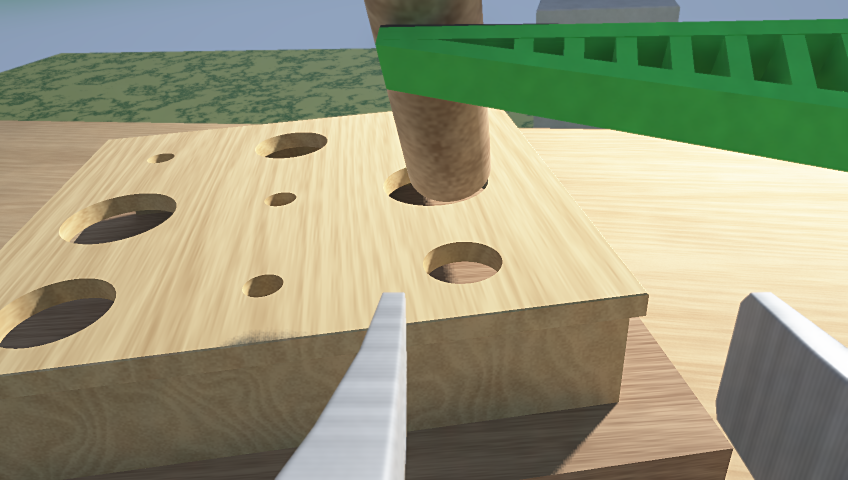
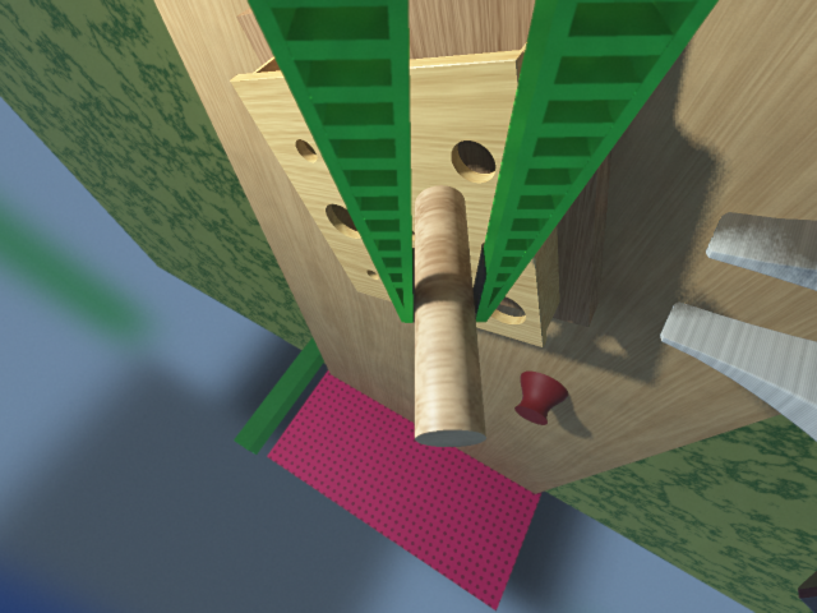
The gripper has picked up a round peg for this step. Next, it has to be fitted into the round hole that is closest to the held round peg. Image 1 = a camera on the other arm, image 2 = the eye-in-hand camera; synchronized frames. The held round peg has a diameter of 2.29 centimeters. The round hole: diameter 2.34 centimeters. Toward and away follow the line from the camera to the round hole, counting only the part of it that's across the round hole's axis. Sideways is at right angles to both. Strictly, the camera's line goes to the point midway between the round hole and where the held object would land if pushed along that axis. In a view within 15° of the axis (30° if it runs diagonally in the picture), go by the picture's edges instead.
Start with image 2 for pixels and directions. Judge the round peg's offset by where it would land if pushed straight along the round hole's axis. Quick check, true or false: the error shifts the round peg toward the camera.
False

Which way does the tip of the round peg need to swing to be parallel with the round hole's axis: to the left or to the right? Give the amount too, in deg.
27° right

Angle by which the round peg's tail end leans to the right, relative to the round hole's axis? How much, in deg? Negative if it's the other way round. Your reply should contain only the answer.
+27

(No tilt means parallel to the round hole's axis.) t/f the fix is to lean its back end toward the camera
false

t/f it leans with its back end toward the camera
true
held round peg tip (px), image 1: (449, 167)
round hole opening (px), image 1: (462, 261)
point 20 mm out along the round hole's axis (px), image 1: (460, 200)
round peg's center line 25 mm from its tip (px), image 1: (439, 103)
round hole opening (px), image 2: (472, 162)
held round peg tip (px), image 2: (439, 204)
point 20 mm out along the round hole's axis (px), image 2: (453, 189)
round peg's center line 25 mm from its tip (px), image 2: (441, 247)
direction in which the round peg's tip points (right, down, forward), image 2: [0.01, -0.85, 0.52]
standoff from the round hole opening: 0.0290 m
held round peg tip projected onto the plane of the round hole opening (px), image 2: (467, 166)
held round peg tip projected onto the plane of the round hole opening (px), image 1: (453, 257)
